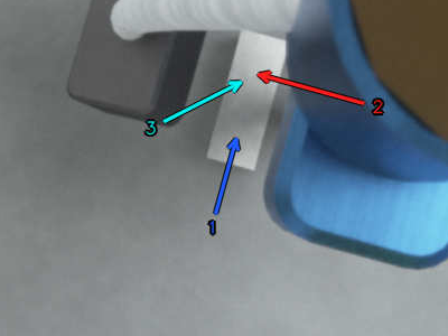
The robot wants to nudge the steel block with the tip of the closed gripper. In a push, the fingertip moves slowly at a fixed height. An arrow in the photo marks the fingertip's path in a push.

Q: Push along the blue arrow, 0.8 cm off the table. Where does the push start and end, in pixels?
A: From [215, 212] to [235, 139]

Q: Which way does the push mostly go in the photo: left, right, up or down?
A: up

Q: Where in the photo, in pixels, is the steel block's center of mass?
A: [246, 101]

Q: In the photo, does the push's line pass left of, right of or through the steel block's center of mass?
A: Through it

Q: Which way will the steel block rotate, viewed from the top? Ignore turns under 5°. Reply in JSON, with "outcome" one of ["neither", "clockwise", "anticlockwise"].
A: {"outcome": "neither"}
